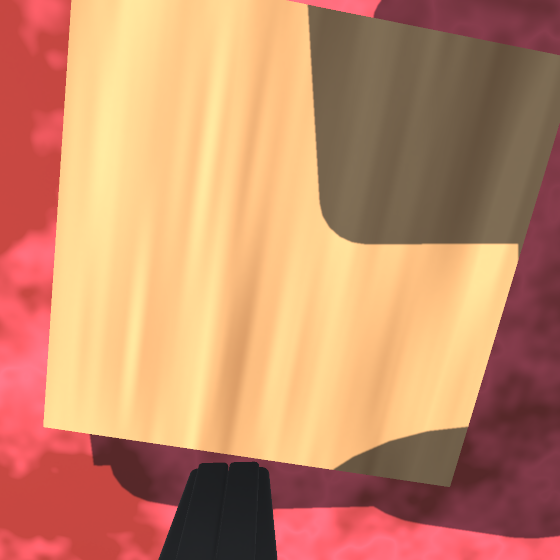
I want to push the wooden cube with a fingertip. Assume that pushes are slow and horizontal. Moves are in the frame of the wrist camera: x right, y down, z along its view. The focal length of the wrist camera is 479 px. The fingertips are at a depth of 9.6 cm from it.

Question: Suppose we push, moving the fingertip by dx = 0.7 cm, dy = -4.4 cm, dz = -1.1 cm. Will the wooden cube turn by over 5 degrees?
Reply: No.
